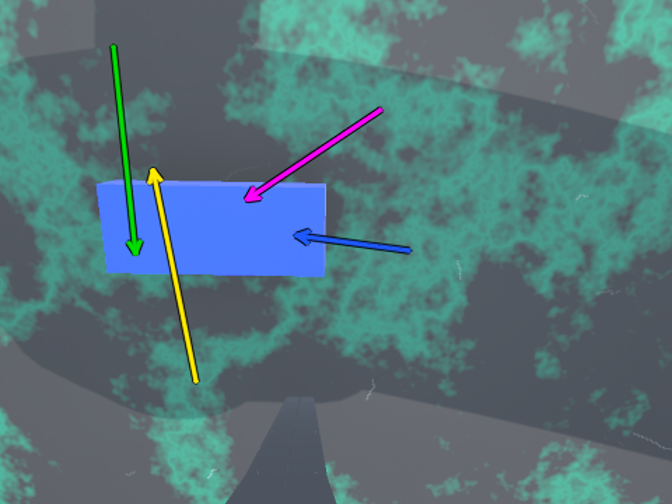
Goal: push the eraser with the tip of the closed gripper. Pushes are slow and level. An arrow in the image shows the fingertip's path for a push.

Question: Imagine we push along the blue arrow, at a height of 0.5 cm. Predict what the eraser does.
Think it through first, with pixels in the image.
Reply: The push goes from (408, 250) to (296, 235).
In the image, it goes mostly left.
The center of mass is at (218, 227).
The push's line passes through the center of mass.
Pushing left, through the center of mass, slides it with almost no turn.
Answer: It slides along with almost no turn.
